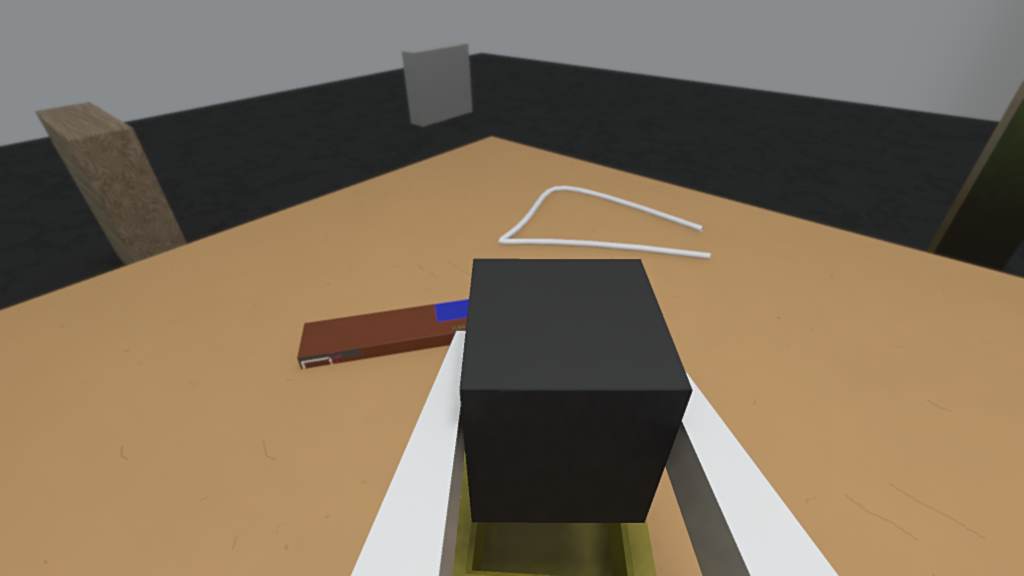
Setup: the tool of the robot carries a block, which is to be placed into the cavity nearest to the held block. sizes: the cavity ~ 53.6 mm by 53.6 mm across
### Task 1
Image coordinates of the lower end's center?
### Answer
[551, 447]
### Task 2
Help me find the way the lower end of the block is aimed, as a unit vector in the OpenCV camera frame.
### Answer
[0.00, 0.79, 0.61]
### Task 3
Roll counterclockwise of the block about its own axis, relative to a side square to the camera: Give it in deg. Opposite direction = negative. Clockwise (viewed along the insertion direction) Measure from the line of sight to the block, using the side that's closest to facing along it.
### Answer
9
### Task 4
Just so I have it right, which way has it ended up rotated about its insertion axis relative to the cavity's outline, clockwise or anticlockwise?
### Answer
Anticlockwise
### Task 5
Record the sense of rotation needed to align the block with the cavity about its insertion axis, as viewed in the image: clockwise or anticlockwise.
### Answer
clockwise
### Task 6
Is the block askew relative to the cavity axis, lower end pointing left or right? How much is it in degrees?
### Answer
1 degree left
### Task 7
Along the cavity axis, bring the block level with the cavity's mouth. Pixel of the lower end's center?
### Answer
[548, 506]
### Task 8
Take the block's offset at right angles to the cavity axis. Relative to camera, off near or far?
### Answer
Near
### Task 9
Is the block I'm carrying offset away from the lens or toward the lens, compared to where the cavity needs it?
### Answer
It's offset toward the lens.
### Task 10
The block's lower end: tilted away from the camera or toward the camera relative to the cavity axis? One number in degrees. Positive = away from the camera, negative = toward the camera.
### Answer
2
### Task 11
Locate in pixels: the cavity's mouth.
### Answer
[548, 498]
